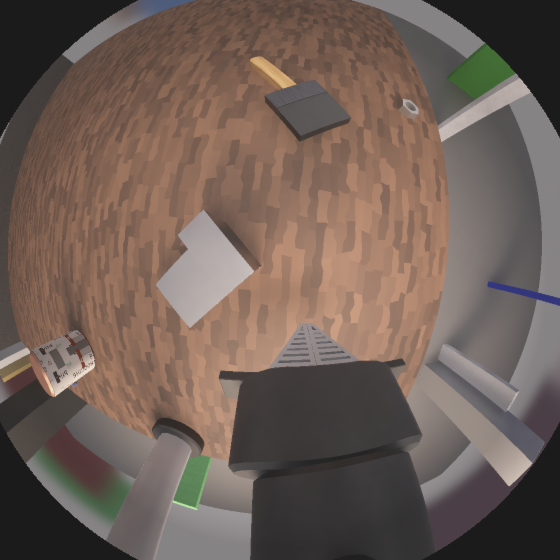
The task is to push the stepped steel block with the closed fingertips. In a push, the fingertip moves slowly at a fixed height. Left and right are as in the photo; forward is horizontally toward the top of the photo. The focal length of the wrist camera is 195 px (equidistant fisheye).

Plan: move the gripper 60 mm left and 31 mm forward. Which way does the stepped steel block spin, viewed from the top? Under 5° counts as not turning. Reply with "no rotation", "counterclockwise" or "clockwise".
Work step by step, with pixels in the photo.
The push goes from [306, 325] to [223, 284].
In the photo, it goes mostly left.
The center of mass is at [210, 267]. Projected to the push's height, it's at [197, 270].
The push's line passes through the center of mass.
Pushing left, through the center of mass, slides it with almost no turn.
Answer: no rotation
